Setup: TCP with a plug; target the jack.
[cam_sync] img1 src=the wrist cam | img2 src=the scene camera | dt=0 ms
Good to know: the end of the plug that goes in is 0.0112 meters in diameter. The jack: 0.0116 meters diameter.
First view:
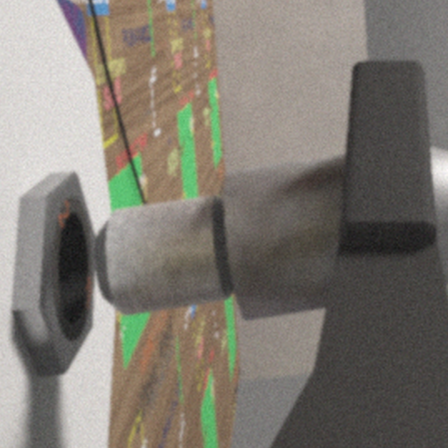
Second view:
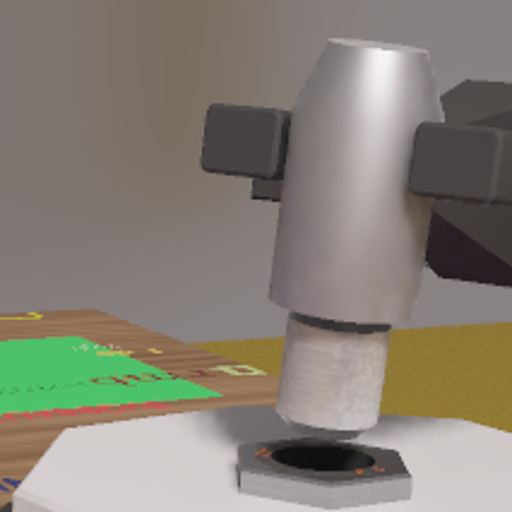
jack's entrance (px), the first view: (73, 267)
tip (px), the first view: (106, 264)
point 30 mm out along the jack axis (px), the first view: (356, 242)
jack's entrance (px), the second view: (323, 458)
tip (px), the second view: (324, 429)
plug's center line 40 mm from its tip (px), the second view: (376, 60)
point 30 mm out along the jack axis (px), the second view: (340, 185)
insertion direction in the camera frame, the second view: [-0.04, 0.97, 0.26]
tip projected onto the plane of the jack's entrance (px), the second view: (322, 458)
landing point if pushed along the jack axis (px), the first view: (73, 267)

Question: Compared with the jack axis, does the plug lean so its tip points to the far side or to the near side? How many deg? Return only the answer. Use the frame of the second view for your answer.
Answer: far side, 2°

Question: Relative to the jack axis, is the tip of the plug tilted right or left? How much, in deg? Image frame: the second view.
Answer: left, 4°

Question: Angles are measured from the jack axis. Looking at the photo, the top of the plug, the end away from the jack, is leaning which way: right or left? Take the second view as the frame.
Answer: right

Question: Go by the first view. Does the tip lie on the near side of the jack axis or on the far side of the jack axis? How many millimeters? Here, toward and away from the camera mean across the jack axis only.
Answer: 0 mm

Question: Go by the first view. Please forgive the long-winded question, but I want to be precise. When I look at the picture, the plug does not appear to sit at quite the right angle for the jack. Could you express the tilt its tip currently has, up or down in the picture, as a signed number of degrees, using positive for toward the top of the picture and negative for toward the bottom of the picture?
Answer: -4°

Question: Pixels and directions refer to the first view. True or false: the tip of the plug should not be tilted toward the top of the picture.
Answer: False
